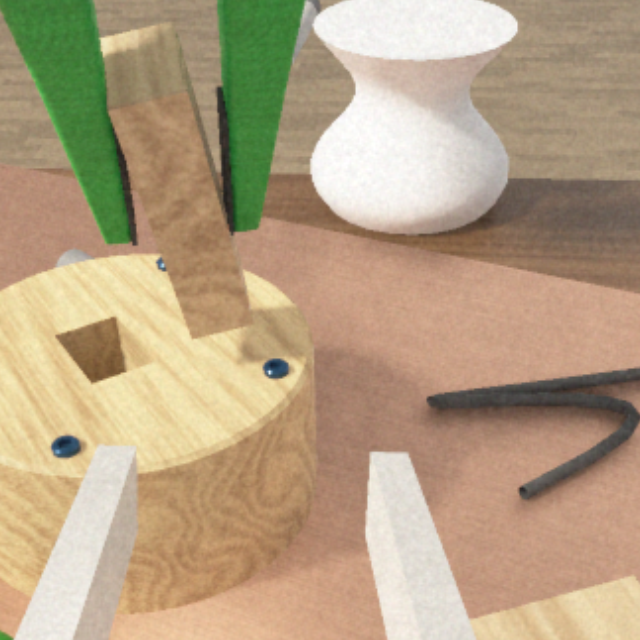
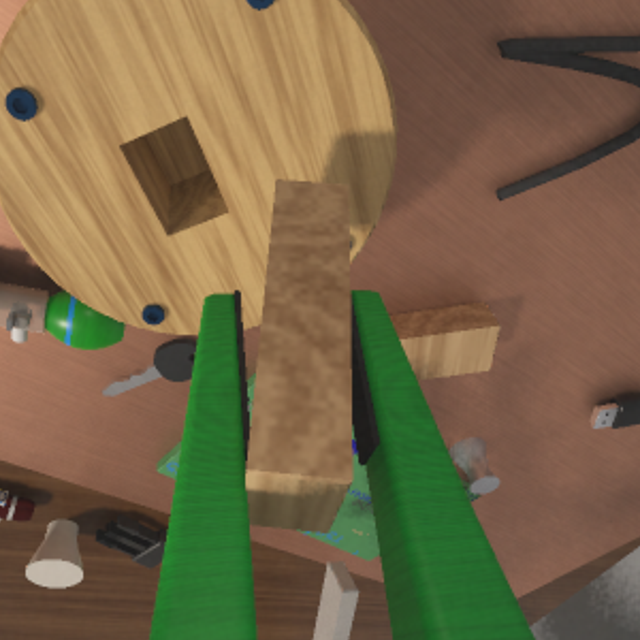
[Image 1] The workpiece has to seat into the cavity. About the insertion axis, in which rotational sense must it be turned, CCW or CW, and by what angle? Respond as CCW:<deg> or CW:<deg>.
CCW:22
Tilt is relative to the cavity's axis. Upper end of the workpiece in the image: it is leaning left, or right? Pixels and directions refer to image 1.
left
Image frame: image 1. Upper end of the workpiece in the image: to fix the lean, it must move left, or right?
right
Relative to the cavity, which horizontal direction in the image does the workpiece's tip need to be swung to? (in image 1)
Left
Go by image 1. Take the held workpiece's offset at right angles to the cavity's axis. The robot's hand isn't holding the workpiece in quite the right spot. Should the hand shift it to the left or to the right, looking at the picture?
It should shift it to the left.
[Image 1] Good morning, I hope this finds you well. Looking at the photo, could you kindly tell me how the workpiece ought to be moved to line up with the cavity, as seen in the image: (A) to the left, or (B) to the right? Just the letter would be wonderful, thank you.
A
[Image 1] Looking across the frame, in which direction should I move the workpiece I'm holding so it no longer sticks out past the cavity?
To the left.
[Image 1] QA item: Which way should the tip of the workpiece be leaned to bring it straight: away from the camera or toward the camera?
The tip should be leaned 14° toward the camera.
